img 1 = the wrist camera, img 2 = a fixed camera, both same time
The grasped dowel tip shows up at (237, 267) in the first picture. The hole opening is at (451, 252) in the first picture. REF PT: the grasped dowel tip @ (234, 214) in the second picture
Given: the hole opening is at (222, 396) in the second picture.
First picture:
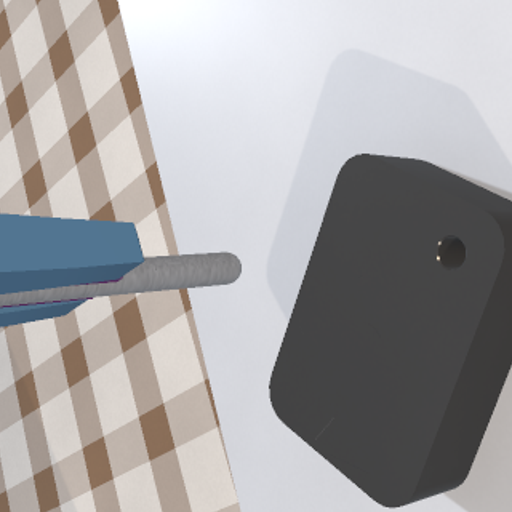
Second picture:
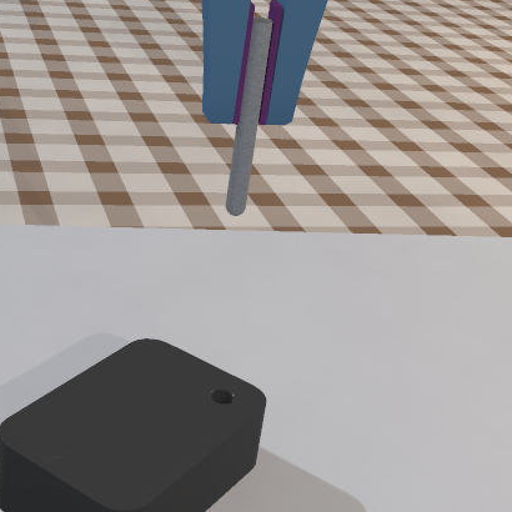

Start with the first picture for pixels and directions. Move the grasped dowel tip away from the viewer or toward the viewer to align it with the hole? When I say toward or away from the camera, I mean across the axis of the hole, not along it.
Toward
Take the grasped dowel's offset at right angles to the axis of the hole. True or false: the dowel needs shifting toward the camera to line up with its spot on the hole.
True
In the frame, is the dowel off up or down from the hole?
down
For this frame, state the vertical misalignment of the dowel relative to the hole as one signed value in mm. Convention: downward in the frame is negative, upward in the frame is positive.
-1 mm
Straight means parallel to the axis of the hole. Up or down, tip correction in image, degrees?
Down 2°
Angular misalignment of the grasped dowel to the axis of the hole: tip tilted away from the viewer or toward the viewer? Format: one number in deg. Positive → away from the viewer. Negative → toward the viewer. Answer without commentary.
0
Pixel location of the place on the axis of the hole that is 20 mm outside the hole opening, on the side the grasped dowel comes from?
(372, 254)
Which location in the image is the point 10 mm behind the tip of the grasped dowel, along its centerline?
(177, 272)
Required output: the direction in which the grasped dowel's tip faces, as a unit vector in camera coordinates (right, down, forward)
[0.72, 0.02, 0.69]
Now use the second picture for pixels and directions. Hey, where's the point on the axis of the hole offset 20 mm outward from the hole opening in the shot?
(234, 317)
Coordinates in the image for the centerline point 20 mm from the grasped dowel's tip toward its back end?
(247, 124)
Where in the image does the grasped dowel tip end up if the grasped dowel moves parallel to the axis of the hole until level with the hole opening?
(207, 397)
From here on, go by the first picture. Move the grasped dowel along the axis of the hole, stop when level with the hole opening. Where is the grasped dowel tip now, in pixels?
(435, 261)
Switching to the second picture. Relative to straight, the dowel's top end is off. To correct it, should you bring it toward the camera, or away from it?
away
